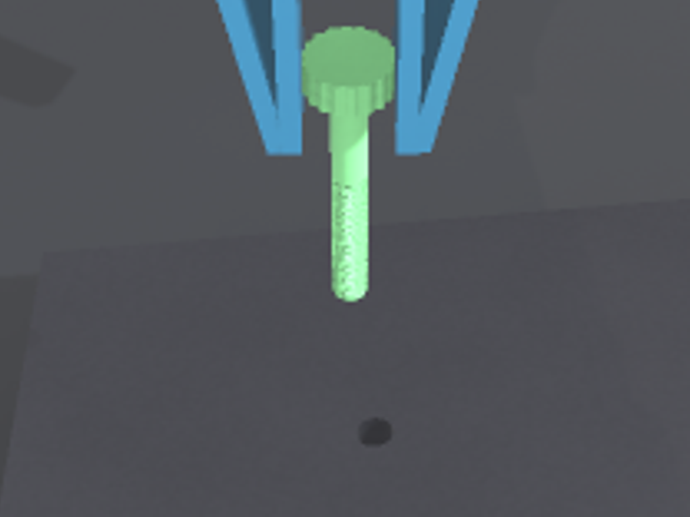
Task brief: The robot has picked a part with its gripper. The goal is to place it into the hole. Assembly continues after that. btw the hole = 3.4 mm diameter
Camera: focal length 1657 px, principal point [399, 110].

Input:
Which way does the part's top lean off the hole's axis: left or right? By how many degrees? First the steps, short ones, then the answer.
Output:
Bottom at [350, 287]
20 mm back along its center line: [349, 114]
If it were straight, that would be at [328, 102]
The difference has a component of 19.3 px right
At about 12.96 px/mm, that's 19.3 / 12.96 = 1.5 mm
Its top leans asin(1.5 / 20) = 4° that way, so its bottom points left
Final answer: right, 4°

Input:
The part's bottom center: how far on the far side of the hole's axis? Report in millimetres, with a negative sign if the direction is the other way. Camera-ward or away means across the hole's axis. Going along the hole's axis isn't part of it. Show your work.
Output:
Bottom at [350, 287], hole at [374, 432]
Gap along the axis ≈ 20.3 mm
Pushed straight in, it lands at [368, 445]
Its miss has a component of 12.3 px closer to the camera
Scale that way ≈ 8.29 px/mm
Offset = 12.3 / 8.29 = 1.5 mm
Final answer: -1.5

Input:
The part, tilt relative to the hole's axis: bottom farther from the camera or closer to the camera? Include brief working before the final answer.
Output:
Bottom at [350, 287]
20 mm back along its center line: [349, 114]
If it were straight, that would be at [328, 102]
The difference has a component of 12.5 px closer to the camera
At about 7.93 px/mm, that's 12.5 / 7.93 = 1.6 mm
Its top leans asin(1.6 / 20) = 5° that way, so its bottom points farther from the camera
Final answer: farther
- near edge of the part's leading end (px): [351, 301]
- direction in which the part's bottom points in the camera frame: [-0.02, 0.74, 0.67]
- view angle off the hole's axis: 41°
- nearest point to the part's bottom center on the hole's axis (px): [356, 274]
